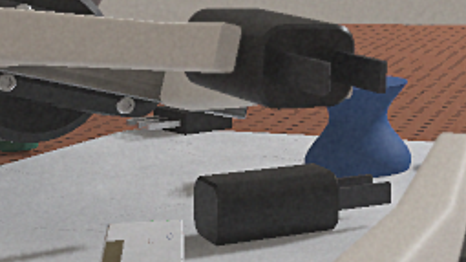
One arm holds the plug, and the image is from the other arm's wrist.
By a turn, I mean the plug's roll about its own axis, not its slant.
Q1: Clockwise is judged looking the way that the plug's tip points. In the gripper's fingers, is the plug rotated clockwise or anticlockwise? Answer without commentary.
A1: clockwise
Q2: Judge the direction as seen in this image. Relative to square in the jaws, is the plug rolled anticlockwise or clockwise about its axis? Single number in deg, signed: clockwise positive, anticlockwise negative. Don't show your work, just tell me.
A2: -13
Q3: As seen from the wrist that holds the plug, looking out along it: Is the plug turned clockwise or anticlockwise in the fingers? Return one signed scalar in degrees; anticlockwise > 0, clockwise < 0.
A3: -13
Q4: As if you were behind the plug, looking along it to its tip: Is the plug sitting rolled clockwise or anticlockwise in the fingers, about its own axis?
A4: clockwise
